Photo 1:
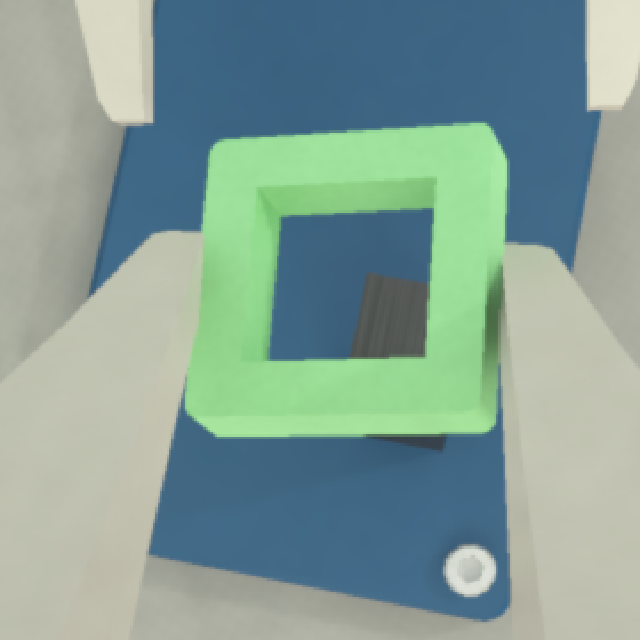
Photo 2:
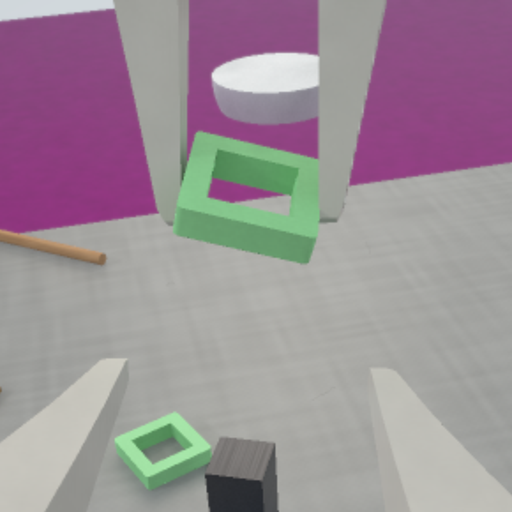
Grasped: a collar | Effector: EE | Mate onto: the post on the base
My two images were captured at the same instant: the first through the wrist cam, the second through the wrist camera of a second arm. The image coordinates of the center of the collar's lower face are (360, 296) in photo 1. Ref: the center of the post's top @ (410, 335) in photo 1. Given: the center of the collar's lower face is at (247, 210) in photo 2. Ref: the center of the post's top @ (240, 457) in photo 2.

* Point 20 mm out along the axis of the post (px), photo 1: (411, 295)
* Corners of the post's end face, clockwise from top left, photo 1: (367, 272), (475, 292), (454, 400), (345, 379)
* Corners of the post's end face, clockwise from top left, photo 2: (220, 436), (275, 442), (262, 480), (204, 473)
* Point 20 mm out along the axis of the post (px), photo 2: (232, 365)
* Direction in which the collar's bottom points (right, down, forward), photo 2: [-0.20, 0.63, 0.75]
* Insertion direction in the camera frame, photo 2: [0.05, 0.78, 0.63]
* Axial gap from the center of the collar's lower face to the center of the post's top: 45 mm
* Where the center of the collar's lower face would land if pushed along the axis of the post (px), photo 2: (262, 440)
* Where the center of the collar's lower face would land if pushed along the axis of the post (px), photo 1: (371, 386)
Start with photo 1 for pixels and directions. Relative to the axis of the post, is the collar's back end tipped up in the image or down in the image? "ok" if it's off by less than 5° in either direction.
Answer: Up
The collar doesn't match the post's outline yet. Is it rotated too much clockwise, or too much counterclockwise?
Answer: It's rotated too much counterclockwise.
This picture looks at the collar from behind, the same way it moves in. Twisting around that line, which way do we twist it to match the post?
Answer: Clockwise.
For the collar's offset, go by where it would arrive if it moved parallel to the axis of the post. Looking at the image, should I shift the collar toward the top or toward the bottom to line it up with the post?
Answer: Shift it toward the top of the image.
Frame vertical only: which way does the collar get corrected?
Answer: Toward the top
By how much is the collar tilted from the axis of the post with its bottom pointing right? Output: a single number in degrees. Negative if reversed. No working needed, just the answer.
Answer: +15
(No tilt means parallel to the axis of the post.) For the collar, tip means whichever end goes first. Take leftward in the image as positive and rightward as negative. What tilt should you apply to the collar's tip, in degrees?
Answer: 15°
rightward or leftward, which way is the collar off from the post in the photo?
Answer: leftward
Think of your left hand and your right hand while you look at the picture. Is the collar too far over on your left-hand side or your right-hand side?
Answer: It's too far over on the left-hand side.
